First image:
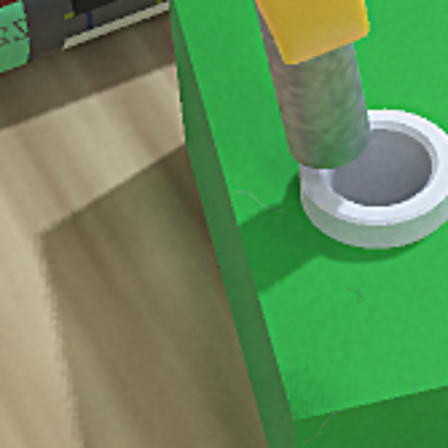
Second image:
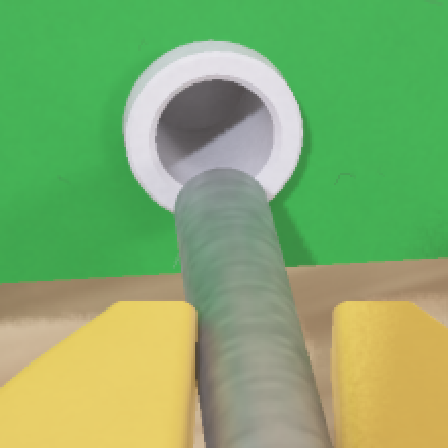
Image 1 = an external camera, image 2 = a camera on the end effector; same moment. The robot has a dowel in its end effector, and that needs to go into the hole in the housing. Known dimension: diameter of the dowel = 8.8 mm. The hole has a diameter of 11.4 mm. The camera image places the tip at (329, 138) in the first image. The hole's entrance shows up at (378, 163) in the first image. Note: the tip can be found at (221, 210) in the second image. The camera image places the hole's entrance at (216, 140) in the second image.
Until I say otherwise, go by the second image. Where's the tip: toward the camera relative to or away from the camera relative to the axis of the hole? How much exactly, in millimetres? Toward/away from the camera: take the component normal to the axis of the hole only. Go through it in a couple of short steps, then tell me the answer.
The second image: tip at (221, 210), hole at (216, 140)
The first image: tip at (329, 138), hole at (378, 163)
Let g be the gap along the axis, d the offset away from the second image's camera, and s the offset to the right in the second image
s ≈ -1.7 mm
In the second image it looks 6.2 mm out along the axis: 0.36 g + 0.93 d + 0.02 s = 6.2
In the first image it looks 2.8 mm out along the axis: 0.69 g - 0.36 d - 0.62 s = 2.8
Solving: g = 5.0 mm, d = 4.8 mm
Answer: 4.8 mm away
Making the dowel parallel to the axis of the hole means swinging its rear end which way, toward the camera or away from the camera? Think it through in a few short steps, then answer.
Tip at (221, 210)
30 mm back along its center line: (261, 411)
If it were straight, that would be at (276, 374)
The difference has a component of 30.7 px away from the camera
At about 11.64 px/mm, that's 30.7 / 11.64 = 2.6 mm
Its rear end leans asin(2.6 / 30) = 5° that way, so its tip points toward the camera
Answer: toward
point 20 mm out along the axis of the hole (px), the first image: (371, 23)
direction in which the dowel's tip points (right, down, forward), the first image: [0.13, 0.77, 0.62]
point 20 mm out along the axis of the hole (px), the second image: (248, 226)
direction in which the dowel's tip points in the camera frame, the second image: [-0.13, -0.56, 0.82]
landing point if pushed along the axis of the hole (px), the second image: (214, 190)
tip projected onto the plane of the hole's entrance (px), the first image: (331, 171)
